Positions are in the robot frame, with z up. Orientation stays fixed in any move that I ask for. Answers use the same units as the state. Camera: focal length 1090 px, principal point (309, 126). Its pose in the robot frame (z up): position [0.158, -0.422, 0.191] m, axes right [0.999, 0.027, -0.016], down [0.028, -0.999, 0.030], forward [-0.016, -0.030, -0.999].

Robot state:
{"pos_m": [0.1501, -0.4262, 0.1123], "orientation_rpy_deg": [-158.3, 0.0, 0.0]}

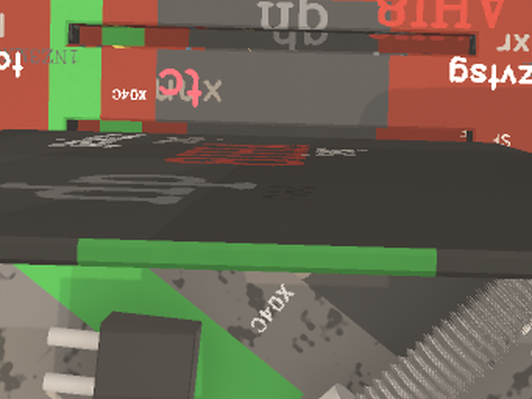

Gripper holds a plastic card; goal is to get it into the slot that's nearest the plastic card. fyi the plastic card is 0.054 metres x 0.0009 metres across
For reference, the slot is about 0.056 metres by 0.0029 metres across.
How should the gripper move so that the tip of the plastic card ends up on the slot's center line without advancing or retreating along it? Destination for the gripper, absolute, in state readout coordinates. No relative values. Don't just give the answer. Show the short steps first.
Now at [0.1501, -0.4262, 0.1123]
Move by [0.0004, -0.0006, 0.0000]
x: 0.1501 + 0.0004 = 0.1505
y: -0.4262 - 0.0006 = -0.4268
z: 0.1123 + 0.0000 = 0.1123
So: [0.1505, -0.4268, 0.1123]
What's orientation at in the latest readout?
[-158.3, 0.0, 0.0]
